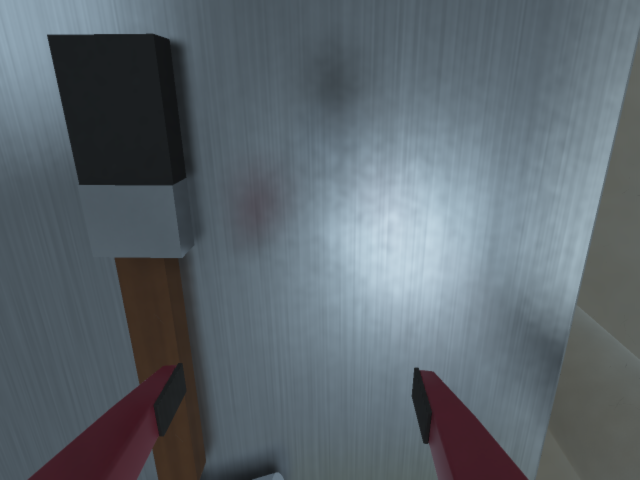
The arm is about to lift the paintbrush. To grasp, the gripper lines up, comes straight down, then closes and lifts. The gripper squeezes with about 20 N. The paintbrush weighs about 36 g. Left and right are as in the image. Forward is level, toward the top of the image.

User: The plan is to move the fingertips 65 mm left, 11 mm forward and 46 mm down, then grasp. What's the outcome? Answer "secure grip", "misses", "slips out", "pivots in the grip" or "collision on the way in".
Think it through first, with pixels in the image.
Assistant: Open fingertips: (58, 270) and (220, 272)
Their height above the table: 5 mm
Way in: clear.
The fingers overlap it by 7 mm from their tips.
Width at the pads: 17 mm
Once gripped, the pads press on it head-on.
Weight: about 36 g
Center of mass: (150, 275), 2 mm horizontally from the middle of where it's gripped
The pads can hold that.
Answer: secure grip

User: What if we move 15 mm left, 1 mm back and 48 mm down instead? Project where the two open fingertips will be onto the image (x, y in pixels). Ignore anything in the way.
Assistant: (192, 296) and (351, 298)

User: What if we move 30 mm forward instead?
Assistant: (171, 279) and (422, 282)
